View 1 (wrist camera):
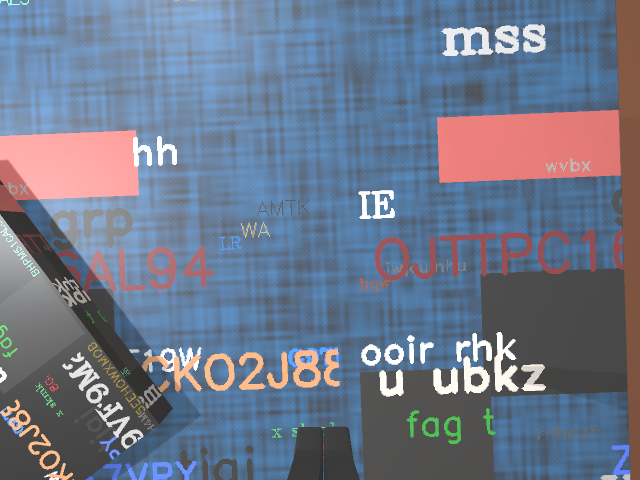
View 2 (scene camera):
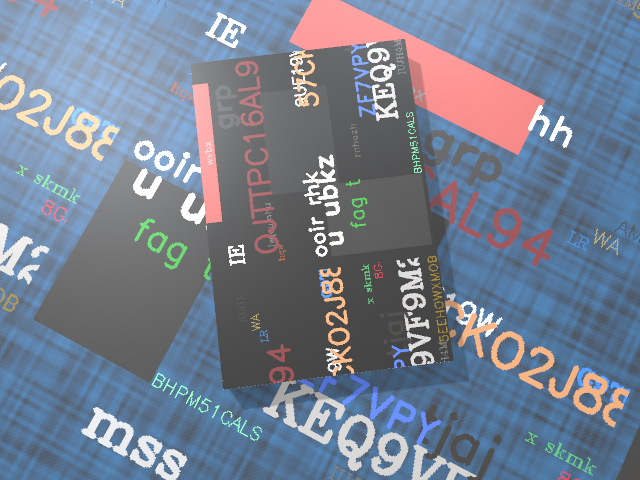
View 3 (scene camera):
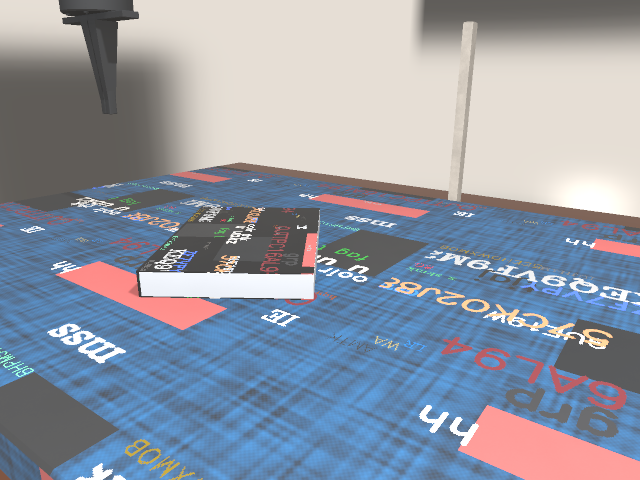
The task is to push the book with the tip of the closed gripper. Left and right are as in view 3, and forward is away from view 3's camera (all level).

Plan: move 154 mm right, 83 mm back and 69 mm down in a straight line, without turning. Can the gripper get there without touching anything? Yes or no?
Yes
